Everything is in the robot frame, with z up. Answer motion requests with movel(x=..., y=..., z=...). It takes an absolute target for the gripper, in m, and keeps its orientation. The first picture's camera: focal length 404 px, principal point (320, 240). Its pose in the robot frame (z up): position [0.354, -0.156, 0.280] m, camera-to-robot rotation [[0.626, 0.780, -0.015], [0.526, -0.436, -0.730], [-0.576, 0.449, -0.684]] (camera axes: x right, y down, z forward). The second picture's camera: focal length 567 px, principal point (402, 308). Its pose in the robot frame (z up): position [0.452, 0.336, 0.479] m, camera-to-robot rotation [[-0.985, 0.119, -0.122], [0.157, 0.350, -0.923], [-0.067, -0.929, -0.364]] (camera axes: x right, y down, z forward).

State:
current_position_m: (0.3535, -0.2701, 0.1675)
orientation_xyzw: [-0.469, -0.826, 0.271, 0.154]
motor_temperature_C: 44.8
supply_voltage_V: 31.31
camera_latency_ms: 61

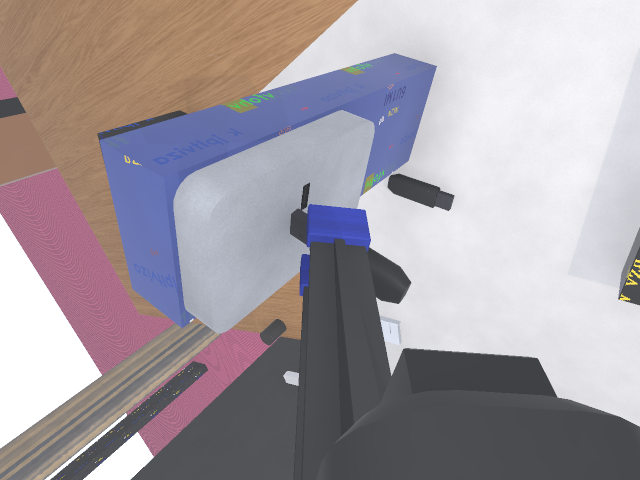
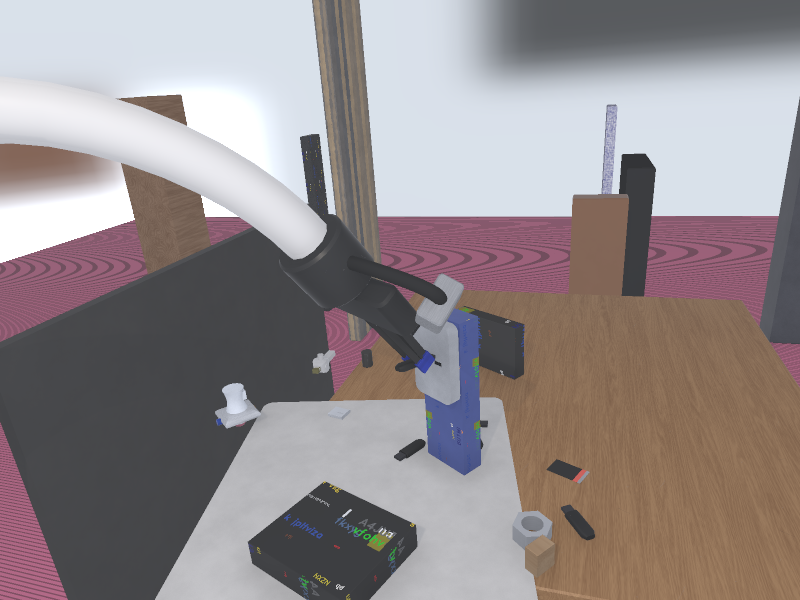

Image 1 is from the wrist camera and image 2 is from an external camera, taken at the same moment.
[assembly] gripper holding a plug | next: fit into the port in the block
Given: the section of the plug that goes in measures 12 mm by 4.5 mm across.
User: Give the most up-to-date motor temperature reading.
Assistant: 44.8 C
